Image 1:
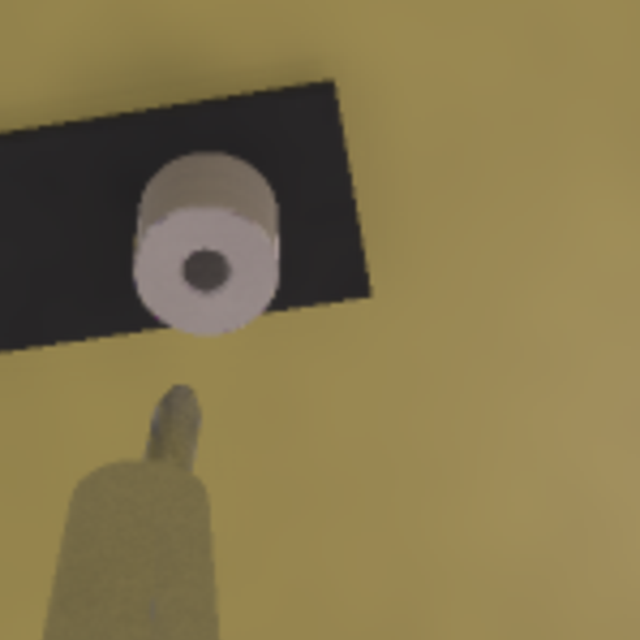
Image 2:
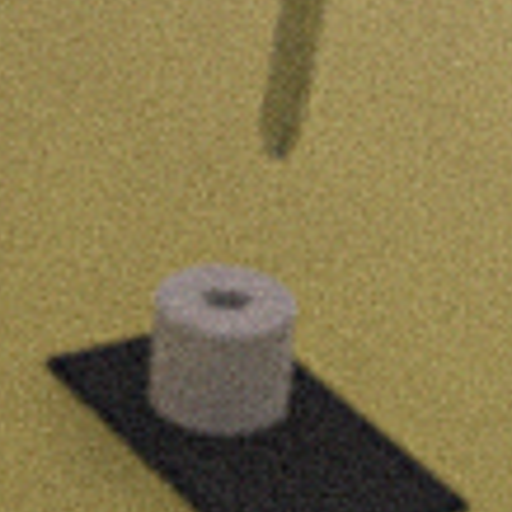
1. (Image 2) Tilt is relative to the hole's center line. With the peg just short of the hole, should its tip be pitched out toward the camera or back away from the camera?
Out toward the camera
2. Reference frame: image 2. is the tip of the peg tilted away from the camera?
yes
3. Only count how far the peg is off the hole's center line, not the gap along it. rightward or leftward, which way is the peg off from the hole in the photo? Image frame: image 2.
rightward
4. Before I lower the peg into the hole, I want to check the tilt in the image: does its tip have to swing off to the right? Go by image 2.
Yes
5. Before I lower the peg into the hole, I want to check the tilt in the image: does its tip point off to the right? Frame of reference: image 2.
No
